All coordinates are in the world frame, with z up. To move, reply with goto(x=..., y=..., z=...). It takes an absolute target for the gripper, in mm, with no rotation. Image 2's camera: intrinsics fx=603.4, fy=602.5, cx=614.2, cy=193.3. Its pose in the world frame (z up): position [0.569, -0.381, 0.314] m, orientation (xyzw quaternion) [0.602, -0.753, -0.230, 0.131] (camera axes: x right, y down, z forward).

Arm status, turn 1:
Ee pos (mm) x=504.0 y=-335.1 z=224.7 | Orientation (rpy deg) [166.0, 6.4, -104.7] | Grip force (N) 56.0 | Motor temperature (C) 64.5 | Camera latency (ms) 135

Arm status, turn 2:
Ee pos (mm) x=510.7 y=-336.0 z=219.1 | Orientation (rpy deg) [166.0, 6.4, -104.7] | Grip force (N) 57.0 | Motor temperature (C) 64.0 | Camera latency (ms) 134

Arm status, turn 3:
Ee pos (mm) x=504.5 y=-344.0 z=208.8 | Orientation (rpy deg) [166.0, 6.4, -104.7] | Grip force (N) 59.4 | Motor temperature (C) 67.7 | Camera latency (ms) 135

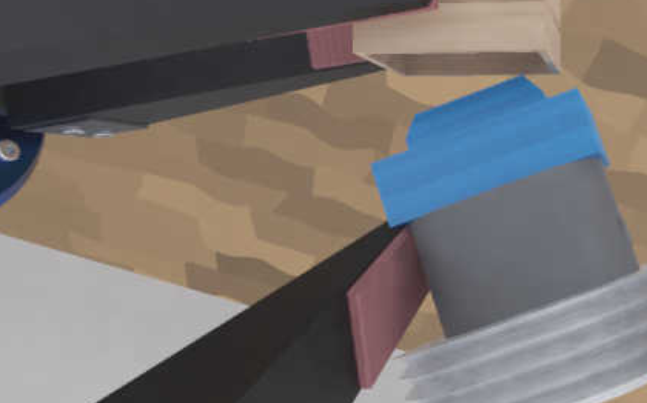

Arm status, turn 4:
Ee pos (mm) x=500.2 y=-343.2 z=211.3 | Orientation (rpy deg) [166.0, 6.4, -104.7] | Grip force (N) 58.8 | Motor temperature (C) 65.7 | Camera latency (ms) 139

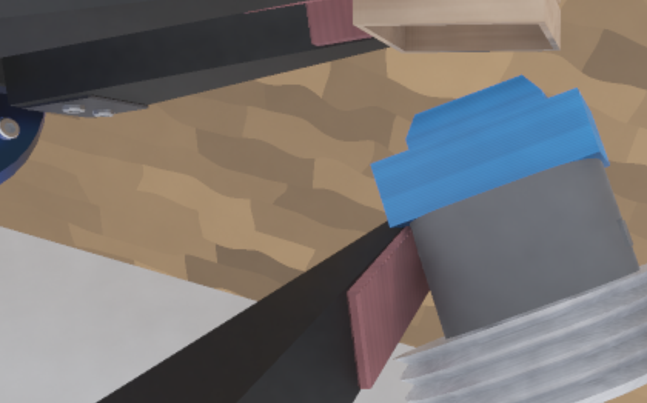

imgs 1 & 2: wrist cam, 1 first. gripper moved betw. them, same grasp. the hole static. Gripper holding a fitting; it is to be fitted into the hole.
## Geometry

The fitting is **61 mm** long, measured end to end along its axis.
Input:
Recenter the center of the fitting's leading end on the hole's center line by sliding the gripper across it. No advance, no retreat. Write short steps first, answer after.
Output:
Now at x=500.2 y=-343.2 z=211.3
Move by x=3.5 y=-0.6 z=6.1
x: 500.2 + 3.5 = 503.7
y: -343.2 - 0.6 = -343.8
z: 211.3 + 6.1 = 217.4
=> goto(x=503.7, y=-343.8, z=217.4)

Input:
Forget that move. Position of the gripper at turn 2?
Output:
x=510.7 y=-336.0 z=219.1

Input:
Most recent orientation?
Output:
[166.0, 6.4, -104.7]
